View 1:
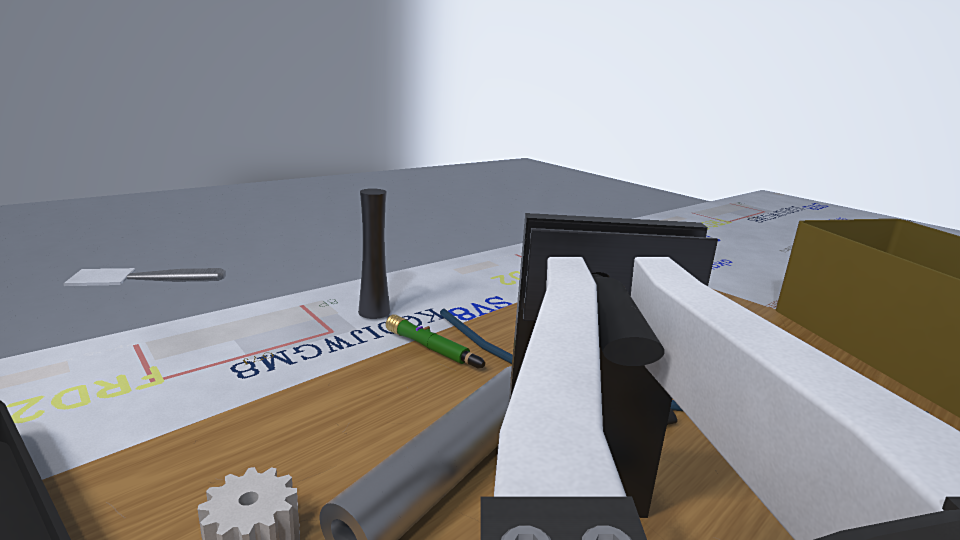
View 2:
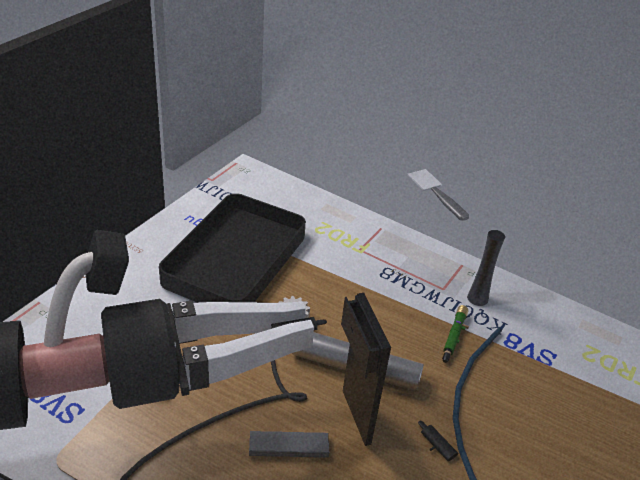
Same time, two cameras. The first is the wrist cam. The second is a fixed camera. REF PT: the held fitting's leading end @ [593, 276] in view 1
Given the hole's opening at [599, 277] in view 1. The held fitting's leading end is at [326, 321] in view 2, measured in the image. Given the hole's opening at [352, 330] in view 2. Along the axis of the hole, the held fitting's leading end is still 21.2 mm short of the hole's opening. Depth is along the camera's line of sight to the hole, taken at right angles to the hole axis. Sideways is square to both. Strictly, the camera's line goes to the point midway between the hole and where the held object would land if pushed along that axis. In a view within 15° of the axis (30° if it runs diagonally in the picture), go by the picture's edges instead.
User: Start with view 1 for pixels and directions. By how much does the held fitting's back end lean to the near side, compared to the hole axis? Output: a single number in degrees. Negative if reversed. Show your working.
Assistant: If it were straight, the held fitting would be seen about 25° from end-on
It's seen about 25° from end-on
Its back end leans 25 - 25 = 0°
=> 0

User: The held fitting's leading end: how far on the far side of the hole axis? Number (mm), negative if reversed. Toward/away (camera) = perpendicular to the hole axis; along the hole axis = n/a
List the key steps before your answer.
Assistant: View 1: tip at [593, 276], hole at [599, 277]
View 2: tip at [326, 321], hole at [352, 330]
Let g be the gap along the axis, d the offset away from view 1's camera, and s the offset to the right in view 1
s ≈ -1.4 mm
In view 1 it looks -1.1 mm out along the axis: 0.42 g + 0.91 d + 0.01 s = -1.1
In view 2 it looks 19.7 mm out along the axis: 0.96 g + 0.08 d - 0.28 s = 19.7
Solving: g = 21.0 mm, d = -10.9 mm
=> -10.9

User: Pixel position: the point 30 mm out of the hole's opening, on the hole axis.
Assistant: [620, 315]

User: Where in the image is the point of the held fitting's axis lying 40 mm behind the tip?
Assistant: [627, 339]

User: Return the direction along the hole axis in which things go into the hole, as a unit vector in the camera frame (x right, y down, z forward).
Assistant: [0.00, -0.34, 0.94]

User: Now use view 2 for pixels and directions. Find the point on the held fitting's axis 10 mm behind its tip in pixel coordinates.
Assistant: [315, 323]

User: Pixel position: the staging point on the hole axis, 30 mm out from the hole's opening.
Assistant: [318, 336]

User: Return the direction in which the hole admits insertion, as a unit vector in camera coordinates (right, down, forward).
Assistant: [0.96, -0.13, 0.26]

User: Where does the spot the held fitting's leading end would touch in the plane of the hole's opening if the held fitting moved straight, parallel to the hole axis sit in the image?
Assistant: [350, 317]

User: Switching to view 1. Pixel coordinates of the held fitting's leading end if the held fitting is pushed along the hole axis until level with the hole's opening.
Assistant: [581, 252]
